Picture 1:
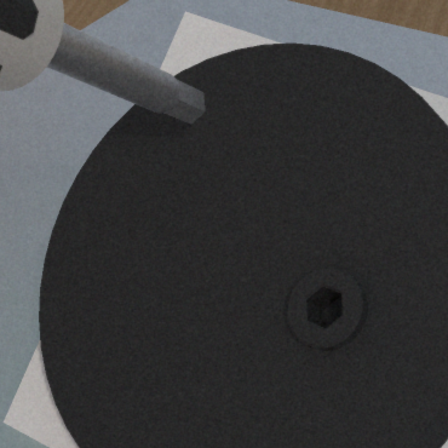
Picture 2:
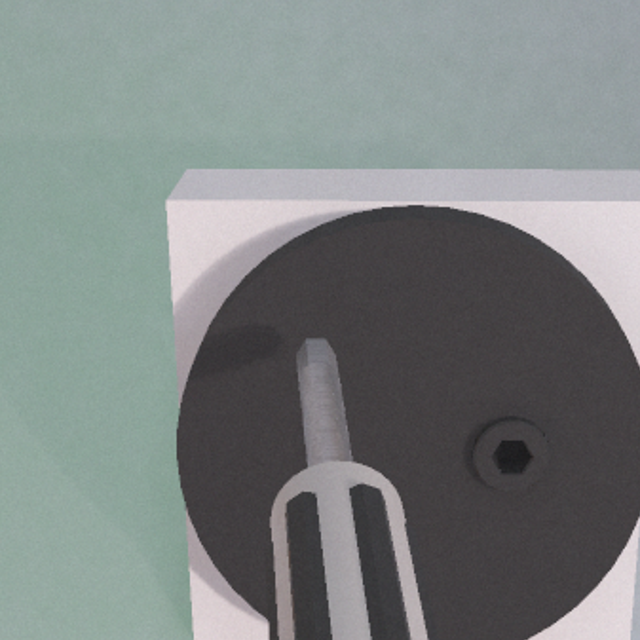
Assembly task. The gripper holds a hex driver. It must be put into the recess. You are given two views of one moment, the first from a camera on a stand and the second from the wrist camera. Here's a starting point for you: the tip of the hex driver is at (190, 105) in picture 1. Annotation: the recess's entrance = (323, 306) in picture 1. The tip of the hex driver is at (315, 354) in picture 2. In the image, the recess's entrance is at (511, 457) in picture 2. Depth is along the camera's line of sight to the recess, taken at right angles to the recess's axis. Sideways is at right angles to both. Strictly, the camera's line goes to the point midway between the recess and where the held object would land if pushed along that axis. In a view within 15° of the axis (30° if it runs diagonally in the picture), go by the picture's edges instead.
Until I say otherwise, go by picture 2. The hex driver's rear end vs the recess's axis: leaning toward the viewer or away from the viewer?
away

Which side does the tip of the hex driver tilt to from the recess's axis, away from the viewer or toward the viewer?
toward

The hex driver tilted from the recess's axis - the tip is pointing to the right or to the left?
left

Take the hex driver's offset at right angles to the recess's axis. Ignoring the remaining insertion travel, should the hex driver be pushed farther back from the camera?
Yes.

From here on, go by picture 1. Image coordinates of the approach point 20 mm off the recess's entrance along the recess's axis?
(269, 276)

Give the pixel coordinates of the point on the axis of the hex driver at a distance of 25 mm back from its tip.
(112, 70)

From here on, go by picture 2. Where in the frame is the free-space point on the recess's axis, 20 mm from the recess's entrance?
(521, 502)

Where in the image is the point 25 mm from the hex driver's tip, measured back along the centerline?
(325, 425)

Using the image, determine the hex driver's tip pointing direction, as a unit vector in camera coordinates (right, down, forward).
[-0.10, -0.55, 0.83]

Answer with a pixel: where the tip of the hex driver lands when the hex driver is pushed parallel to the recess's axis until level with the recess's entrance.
(317, 338)

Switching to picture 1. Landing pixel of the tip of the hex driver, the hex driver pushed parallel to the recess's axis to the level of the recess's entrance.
(216, 124)

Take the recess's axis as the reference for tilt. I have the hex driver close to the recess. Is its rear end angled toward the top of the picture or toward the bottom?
Bottom

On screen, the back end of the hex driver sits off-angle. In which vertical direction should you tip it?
Up
